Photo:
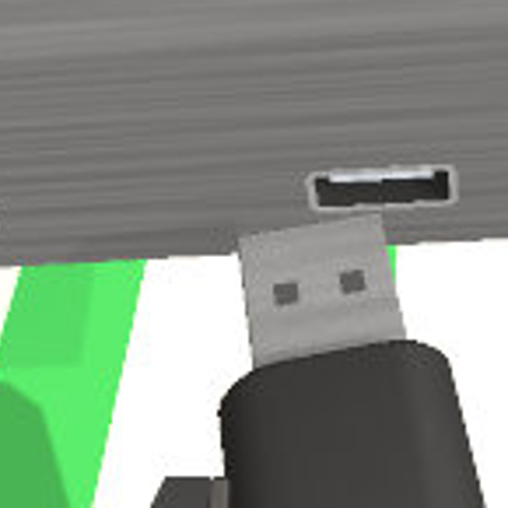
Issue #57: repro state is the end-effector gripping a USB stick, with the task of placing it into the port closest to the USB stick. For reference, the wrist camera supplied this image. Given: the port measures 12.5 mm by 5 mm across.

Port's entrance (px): (382, 188)
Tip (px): (309, 238)
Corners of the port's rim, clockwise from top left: (312, 176), (448, 168), (450, 200), (318, 207)
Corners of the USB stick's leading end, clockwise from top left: (235, 235), (379, 209), (379, 240), (239, 265)
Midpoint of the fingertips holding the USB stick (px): (373, 489)
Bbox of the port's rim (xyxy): [312, 168, 450, 207]
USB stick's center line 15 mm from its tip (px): (341, 423)
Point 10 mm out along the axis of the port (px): (386, 292)
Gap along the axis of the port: 10 mm
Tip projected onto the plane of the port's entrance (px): (309, 132)
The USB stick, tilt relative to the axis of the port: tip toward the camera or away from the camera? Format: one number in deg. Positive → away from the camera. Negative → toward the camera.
0
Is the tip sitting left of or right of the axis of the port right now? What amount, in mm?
7 mm left
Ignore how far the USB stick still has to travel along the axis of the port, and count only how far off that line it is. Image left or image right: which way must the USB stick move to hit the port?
Image right
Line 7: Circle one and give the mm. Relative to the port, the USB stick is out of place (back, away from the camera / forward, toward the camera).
Forward, toward the camera, 9 mm
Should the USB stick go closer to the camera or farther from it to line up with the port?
Farther
